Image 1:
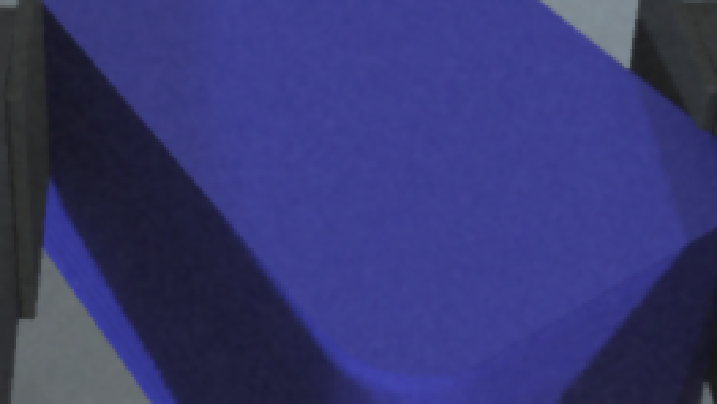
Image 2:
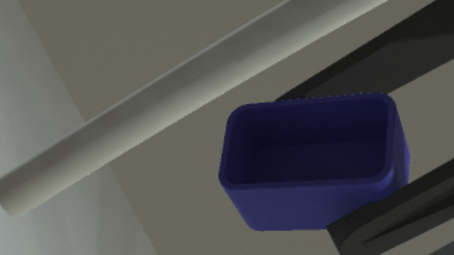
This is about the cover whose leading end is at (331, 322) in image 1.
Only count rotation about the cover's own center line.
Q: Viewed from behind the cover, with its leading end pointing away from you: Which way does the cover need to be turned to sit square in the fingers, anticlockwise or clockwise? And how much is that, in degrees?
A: 31.1° clockwise
